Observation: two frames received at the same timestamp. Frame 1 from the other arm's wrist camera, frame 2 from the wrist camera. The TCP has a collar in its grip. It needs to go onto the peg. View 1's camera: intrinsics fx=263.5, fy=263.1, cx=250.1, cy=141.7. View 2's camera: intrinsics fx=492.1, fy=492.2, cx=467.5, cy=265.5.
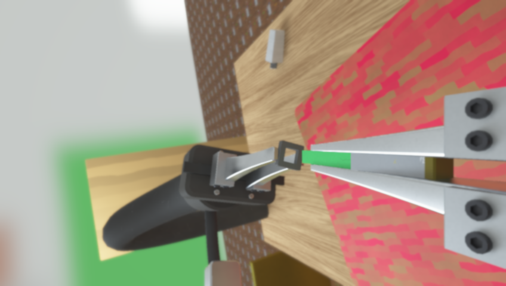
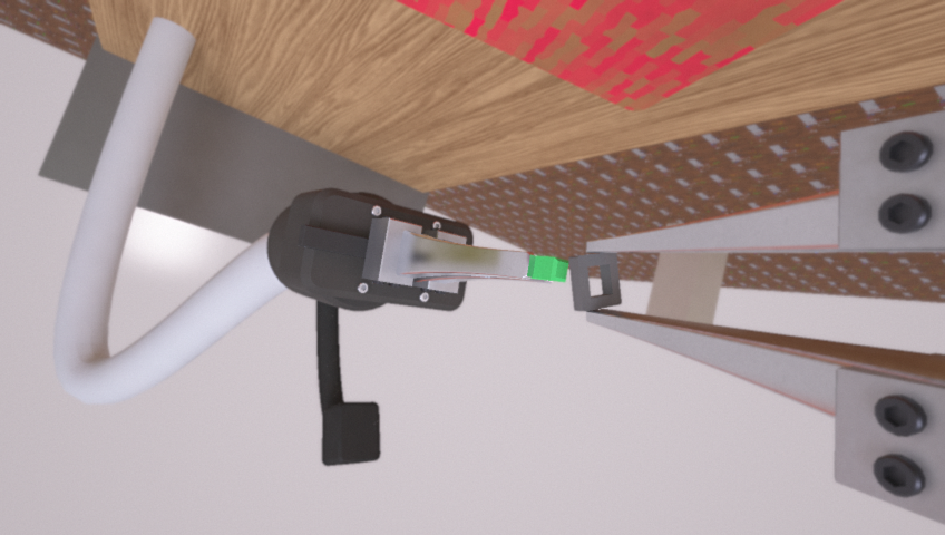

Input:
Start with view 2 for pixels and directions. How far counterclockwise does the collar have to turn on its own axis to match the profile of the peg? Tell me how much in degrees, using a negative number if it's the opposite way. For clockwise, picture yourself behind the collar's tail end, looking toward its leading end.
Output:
-14

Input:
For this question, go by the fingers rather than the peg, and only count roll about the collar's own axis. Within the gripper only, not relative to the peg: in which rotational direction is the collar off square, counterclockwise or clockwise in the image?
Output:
Counterclockwise

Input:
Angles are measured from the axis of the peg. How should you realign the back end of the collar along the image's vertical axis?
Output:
Tilt it down

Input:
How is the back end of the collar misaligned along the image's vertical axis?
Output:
Tilted up

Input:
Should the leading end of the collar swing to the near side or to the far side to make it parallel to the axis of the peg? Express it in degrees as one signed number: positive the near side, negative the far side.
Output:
6

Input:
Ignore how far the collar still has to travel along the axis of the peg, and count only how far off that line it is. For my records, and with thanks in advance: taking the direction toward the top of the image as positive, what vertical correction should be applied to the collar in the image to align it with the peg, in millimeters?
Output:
+3 mm

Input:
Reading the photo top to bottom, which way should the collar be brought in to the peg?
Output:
Toward the top

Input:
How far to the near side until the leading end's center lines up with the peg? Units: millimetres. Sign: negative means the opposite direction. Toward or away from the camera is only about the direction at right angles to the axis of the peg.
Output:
0

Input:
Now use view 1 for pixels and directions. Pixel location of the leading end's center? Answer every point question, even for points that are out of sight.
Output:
(291, 155)

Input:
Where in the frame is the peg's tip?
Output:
(306, 156)

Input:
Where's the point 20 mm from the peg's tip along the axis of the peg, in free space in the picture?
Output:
(287, 154)

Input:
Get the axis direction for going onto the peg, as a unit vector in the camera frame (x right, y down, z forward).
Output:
[0.41, 0.00, -0.91]

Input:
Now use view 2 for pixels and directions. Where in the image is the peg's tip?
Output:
(562, 270)

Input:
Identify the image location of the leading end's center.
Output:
(590, 281)

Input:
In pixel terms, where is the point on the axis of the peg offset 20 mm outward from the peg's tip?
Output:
(615, 274)

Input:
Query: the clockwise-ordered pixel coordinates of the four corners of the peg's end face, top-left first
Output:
(557, 260), (568, 263), (566, 279), (555, 276)

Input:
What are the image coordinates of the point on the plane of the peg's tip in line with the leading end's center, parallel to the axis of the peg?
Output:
(561, 278)

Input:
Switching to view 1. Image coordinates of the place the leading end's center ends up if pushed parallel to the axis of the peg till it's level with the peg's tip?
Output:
(302, 156)
